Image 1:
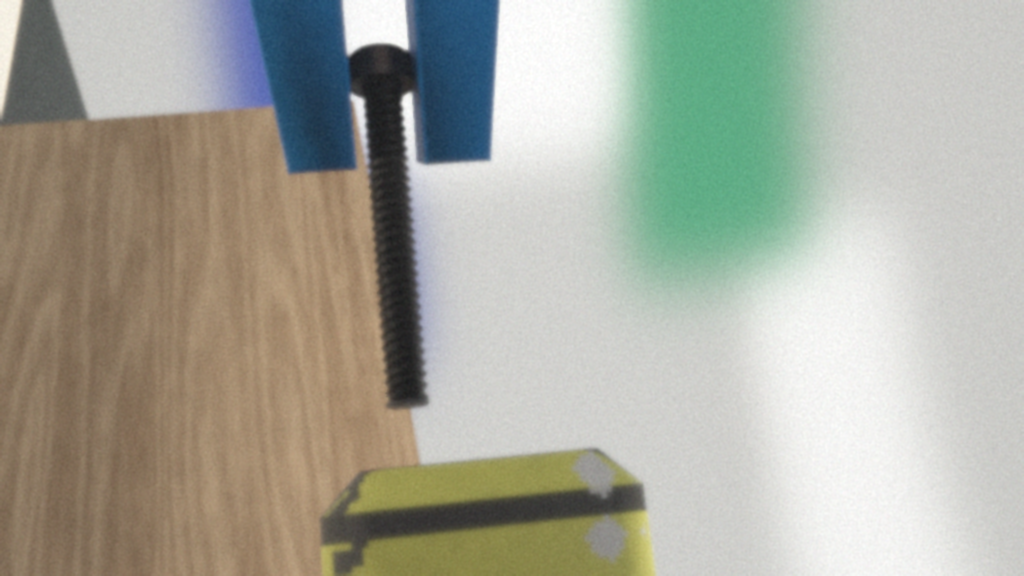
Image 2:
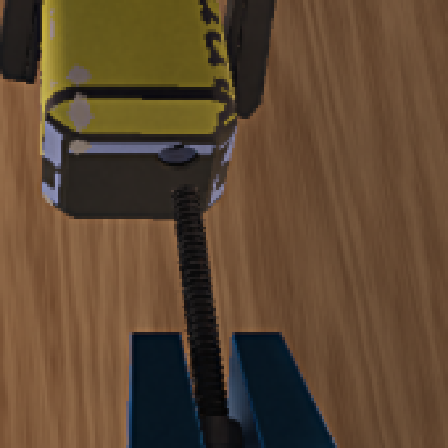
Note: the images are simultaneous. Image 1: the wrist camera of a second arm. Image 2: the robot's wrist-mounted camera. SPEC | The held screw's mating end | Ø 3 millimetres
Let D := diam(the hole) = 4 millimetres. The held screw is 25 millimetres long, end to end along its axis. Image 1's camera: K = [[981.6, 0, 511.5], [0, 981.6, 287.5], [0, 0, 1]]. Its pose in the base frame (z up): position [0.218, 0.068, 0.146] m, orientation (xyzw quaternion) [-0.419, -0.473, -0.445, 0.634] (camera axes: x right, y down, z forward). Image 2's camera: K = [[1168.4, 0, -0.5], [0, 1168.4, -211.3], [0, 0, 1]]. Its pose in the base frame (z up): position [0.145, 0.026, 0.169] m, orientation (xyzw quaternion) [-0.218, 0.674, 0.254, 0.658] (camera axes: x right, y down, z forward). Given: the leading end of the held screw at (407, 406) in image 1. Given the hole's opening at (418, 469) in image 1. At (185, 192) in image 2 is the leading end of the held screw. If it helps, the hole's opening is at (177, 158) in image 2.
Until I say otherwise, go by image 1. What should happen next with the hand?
It's lined up and straight, so slide it straight in.
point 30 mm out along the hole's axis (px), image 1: (383, 46)
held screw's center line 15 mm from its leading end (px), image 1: (390, 189)
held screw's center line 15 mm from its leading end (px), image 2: (203, 340)
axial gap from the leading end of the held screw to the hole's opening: 4.1 mm
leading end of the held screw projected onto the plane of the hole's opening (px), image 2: (181, 157)
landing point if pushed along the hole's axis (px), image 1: (413, 470)
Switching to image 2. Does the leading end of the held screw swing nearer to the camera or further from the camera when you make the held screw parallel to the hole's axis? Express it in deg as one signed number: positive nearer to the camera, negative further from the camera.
0
